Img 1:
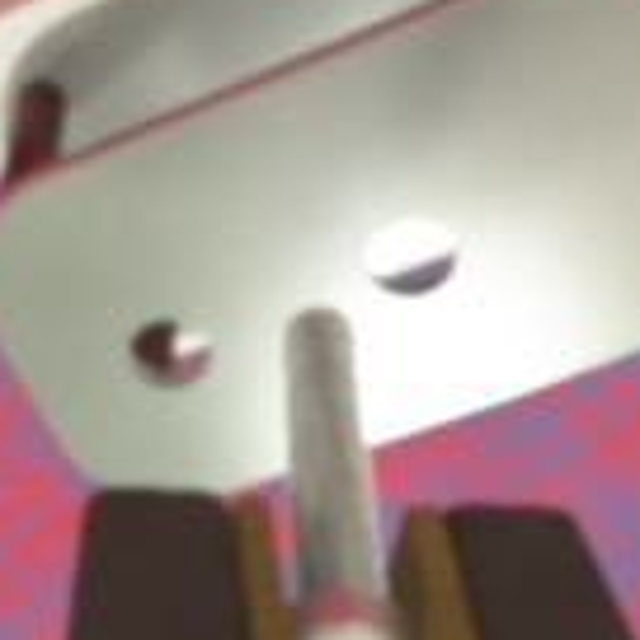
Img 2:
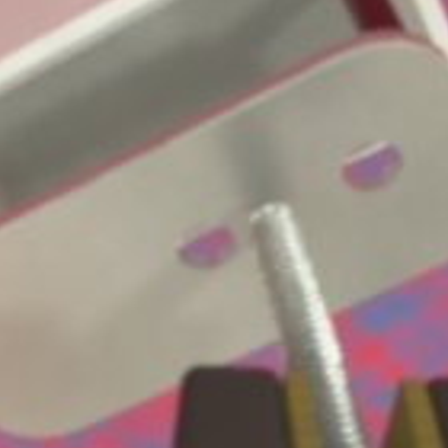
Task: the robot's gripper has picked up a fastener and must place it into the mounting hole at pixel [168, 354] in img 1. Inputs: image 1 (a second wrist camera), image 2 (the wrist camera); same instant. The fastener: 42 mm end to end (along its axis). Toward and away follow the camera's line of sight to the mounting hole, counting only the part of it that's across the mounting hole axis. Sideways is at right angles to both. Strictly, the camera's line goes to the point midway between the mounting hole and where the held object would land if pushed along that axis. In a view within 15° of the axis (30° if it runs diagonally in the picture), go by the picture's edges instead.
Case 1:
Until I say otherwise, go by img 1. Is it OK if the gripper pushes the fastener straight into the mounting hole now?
No. Tilt the fastener's back end 2° away from the camera, pivoting on its tip. Shift the fastener 11.9 mm left and 3.6 mm away from the camera. Then guide it straight in.
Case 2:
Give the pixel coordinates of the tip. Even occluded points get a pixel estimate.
[319, 336]
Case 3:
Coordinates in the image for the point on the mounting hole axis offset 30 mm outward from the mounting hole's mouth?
[158, 593]
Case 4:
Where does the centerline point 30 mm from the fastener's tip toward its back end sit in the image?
[335, 568]
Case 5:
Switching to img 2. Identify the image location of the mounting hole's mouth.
[372, 166]
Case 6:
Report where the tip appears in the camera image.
[272, 223]
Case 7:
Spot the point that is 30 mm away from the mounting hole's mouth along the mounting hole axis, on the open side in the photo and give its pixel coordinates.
[447, 348]
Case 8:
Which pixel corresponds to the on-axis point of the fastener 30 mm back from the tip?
[331, 422]
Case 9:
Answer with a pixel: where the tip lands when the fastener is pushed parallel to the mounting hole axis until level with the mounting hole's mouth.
[267, 206]
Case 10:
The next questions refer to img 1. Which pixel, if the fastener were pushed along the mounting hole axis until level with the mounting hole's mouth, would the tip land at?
[318, 314]
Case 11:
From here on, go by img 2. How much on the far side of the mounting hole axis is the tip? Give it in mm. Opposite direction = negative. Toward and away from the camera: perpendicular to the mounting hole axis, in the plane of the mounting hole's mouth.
0.0
